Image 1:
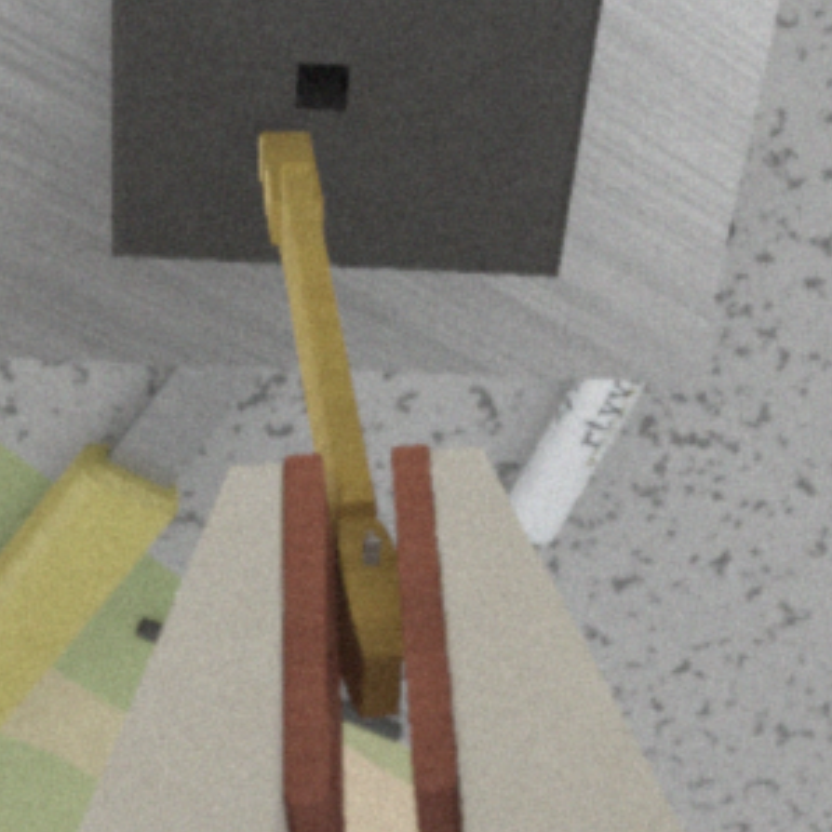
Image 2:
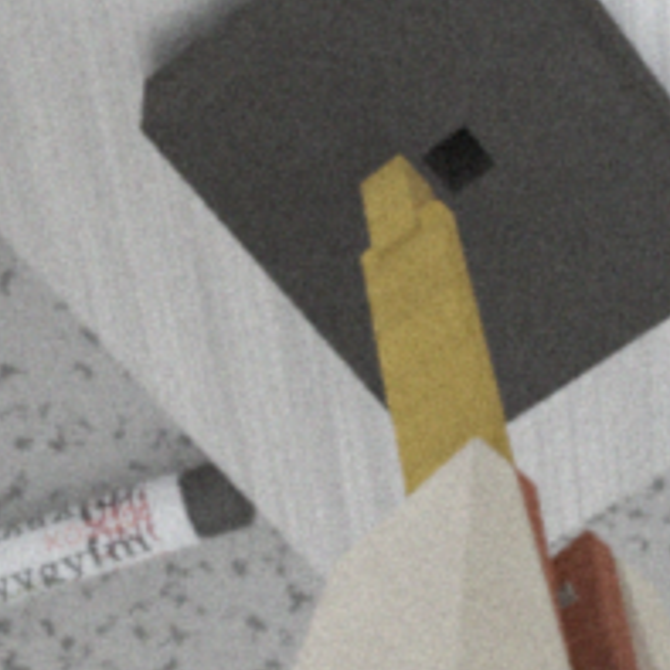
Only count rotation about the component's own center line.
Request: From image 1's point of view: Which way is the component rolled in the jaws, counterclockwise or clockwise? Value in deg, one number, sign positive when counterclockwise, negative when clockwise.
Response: -7

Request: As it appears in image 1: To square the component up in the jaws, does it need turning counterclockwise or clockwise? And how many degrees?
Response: 7° counterclockwise

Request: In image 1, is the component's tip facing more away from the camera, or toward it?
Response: Away
